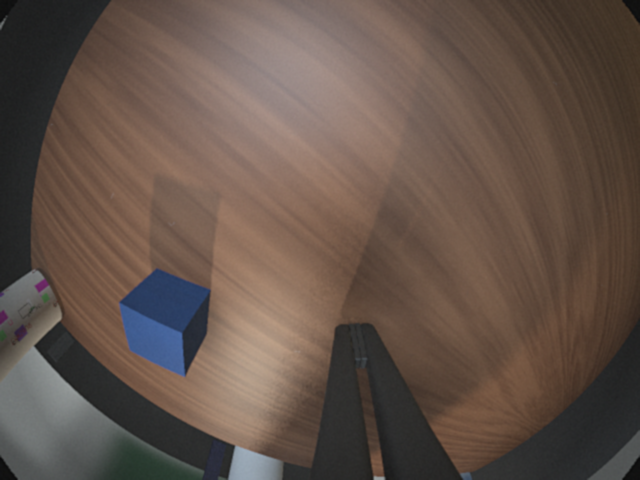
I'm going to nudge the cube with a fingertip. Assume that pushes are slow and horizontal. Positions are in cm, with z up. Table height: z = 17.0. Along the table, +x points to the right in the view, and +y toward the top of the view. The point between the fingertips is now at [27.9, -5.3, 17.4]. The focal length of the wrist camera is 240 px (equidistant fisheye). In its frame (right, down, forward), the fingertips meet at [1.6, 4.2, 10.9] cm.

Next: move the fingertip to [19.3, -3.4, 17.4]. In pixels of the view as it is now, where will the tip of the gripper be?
[178, 289]

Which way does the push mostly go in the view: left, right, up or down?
left

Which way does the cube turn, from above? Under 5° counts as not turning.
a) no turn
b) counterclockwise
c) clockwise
b
